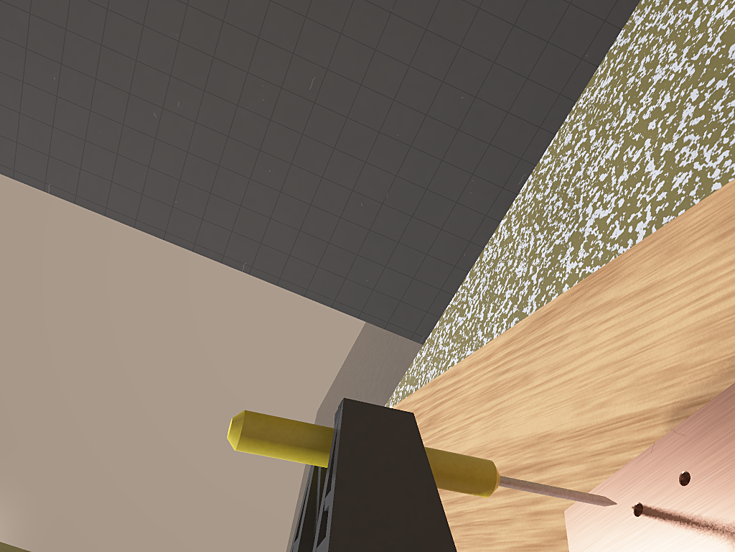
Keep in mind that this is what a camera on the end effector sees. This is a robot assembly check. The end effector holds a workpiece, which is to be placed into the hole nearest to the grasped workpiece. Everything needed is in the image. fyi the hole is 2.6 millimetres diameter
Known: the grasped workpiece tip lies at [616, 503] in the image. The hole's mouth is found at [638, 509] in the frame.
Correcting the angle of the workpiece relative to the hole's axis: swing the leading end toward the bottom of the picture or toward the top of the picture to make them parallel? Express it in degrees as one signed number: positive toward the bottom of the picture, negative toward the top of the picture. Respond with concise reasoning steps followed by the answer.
Leading end at [616, 503]
50 mm back along its center line: [397, 461]
If it were straight, that would be at [402, 421]
The difference has a component of 37.8 px toward the bottom of the picture
At about 5.23 px/mm, that's 37.8 / 5.23 = 7.2 mm
Its rear end leans asin(7.2 / 50) = 8° that way, so its leading end points toward the top of the picture
Answer: 8
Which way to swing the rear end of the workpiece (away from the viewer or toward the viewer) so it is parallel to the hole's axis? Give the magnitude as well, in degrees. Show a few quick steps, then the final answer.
If it were straight, the workpiece would be seen about 54° from end-on
It's seen about 51° from end-on
Its rear end leans 54 - 51 = 3° toward the viewer, so its leading end points away from the viewer
Answer: Away, 3°
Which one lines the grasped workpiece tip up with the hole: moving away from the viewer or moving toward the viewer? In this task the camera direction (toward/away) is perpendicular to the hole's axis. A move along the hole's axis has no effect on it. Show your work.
Leading end at [616, 503], hole at [638, 509]
Gap along the axis ≈ 2.2 mm
Pushed straight in, it lands at [625, 507]
Its miss has a component of 12.8 px away from the viewer
Scale that way ≈ 3.26 px/mm
Offset = 12.8 / 3.26 = 3.9 mm
Answer: Toward
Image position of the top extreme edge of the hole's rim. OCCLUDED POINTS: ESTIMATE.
[639, 503]
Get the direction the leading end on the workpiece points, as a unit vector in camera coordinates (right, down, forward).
[0.94, 0.25, 0.23]
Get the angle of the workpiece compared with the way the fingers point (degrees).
90°
